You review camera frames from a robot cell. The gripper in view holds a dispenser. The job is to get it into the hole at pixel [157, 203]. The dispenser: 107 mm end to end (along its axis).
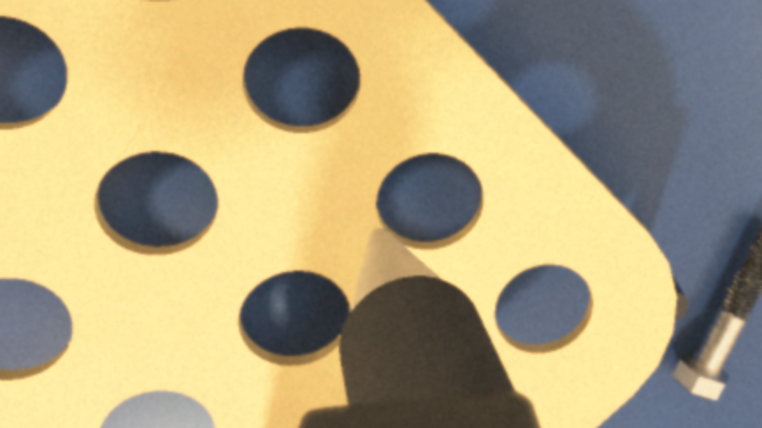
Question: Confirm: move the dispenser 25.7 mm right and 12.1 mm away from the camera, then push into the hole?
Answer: No. That move goes the wrong way. Swing the dispenser's rear end 3° left and 6° away from the camera, pivoting on its tip. Move the dispenser 25.7 mm left and 12.1 mm away from the camera. Then push it straight in.

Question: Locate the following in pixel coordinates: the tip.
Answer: (379, 237)

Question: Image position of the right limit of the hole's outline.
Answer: (218, 209)

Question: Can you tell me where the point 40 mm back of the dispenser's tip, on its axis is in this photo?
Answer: (425, 382)

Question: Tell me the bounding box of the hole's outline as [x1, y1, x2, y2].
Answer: [94, 151, 217, 255]

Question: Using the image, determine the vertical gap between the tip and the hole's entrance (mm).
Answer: 33.6 mm

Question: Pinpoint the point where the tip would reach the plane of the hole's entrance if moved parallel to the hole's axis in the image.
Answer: (371, 140)
